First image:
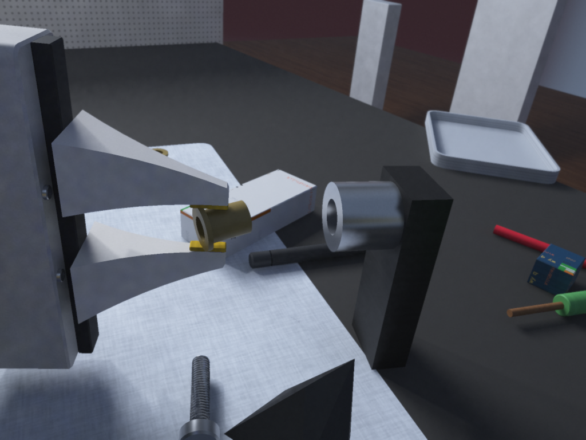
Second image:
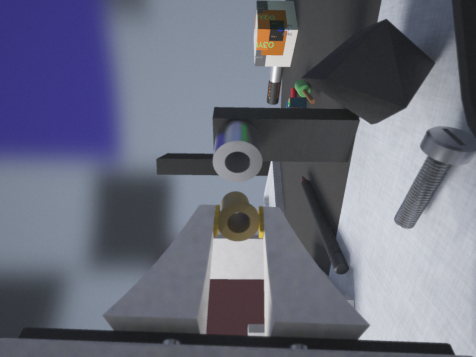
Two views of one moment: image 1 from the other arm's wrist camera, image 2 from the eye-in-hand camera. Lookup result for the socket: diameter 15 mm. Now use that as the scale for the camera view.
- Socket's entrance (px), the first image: (331, 216)
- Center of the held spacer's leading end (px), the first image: (245, 216)
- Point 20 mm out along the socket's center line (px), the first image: (284, 218)
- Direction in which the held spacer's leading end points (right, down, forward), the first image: [0.88, -0.25, 0.40]
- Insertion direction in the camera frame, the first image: [0.98, -0.03, 0.21]
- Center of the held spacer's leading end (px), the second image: (235, 204)
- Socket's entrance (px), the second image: (237, 162)
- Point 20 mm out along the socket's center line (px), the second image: (237, 183)
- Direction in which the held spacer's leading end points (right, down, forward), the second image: [-0.10, -0.33, 0.94]
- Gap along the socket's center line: 35.8 mm
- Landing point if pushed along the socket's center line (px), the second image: (235, 162)
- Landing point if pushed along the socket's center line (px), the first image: (332, 214)
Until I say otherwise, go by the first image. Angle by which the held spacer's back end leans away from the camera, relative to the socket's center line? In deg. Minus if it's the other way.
-12
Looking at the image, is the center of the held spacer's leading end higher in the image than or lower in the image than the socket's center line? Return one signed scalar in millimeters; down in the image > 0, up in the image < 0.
-1.1
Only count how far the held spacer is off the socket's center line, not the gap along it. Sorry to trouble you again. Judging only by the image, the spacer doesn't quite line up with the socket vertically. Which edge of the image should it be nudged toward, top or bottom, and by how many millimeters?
Bottom, 1.1 mm
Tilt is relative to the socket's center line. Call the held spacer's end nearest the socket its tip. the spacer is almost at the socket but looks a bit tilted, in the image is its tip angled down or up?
its tip is angled up.
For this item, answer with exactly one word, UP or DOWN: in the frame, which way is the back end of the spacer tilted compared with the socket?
DOWN
